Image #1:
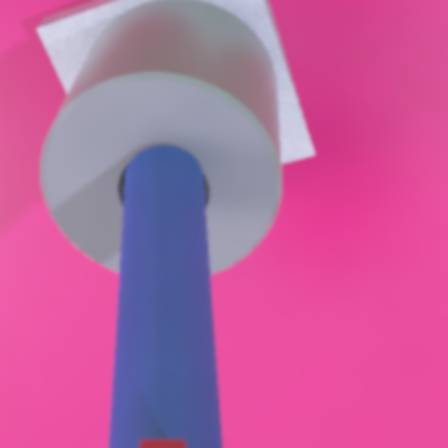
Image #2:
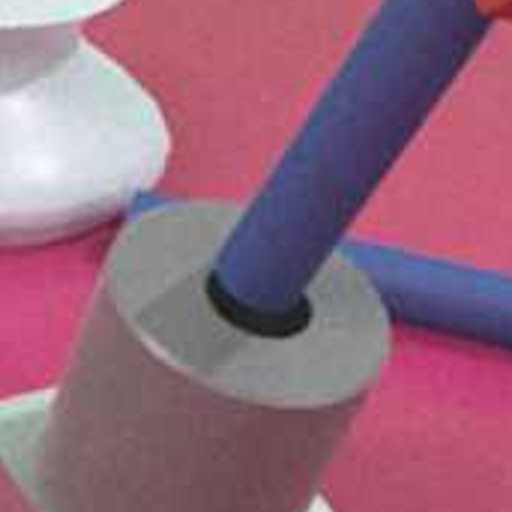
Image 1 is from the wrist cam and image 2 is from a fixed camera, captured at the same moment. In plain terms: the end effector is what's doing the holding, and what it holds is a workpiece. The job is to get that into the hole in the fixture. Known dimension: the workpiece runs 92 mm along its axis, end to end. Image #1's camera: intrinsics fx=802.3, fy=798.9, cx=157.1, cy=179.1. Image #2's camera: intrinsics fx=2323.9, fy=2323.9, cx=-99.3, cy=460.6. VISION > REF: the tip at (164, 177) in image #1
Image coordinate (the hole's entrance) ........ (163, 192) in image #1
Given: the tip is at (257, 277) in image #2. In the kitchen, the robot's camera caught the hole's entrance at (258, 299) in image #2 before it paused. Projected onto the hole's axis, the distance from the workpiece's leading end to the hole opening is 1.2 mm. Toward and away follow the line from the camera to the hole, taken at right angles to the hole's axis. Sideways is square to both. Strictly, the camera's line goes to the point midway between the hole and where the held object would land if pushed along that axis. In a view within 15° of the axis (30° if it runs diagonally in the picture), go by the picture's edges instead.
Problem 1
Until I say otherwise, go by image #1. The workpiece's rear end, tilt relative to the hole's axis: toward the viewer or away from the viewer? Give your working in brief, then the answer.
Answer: Tip at (164, 177)
50 mm back along its center line: (165, 395)
If it were straight, that would be at (124, 368)
The difference has a component of 20.7 px away from the viewer
At about 5.57 px/mm, that's 20.7 / 5.57 = 3.7 mm
Its rear end leans asin(3.7 / 50) = 4° that way, so its tip points toward the viewer
So: away
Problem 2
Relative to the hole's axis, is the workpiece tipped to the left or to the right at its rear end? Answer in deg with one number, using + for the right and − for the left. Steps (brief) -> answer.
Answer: Tip at (164, 177)
50 mm back along its center line: (165, 395)
If it were straight, that would be at (124, 368)
The difference has a component of 45.6 px to the right
At about 7.65 px/mm, that's 45.6 / 7.65 = 6.0 mm
Its rear end leans asin(6.0 / 50) = 7° that way, so its tip points to the left
So: 7
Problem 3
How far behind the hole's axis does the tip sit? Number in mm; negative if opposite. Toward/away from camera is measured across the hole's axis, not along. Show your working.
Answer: Image #1: tip at (164, 177), hole at (163, 192)
Image #2: tip at (257, 277), hole at (258, 299)
Let g be the gap along the axis, d the offset away from image #1's camera, and s the offset to the right in image #1
s ≈ -0.4 mm
In image #1 it looks -2.6 mm out along the axis: 0.52 g + 0.85 d = -2.6
In image #2 it looks 3.0 mm out along the axis: 0.79 g - 0.58 d + 0.21 s = 3.0
Solving: g = 1.1 mm, d = -3.8 mm
So: -3.8
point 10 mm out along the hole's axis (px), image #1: (157, 221)
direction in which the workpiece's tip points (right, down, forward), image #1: [0.00, -0.58, 0.81]
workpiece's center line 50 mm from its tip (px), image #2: (417, 42)
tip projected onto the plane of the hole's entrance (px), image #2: (254, 282)
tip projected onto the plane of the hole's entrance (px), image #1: (165, 174)
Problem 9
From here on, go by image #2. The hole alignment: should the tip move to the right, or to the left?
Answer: right
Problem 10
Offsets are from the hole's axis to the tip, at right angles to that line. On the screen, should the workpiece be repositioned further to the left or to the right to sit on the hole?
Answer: It should be repositioned further to the right.
